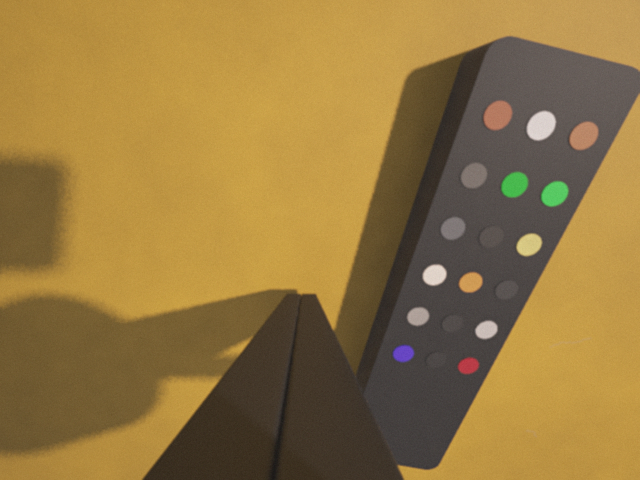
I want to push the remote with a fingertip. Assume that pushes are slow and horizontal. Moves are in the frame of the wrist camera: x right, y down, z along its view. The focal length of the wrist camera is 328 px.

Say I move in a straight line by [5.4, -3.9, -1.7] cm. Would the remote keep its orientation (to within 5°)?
No

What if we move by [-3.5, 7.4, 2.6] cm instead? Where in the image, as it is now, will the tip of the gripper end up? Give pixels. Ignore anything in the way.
[227, 461]

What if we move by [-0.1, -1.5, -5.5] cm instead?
[284, 287]

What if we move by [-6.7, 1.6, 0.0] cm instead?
[120, 349]

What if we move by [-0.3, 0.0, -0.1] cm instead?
[292, 306]

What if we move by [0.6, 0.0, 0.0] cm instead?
[317, 306]

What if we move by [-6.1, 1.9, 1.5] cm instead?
[156, 346]
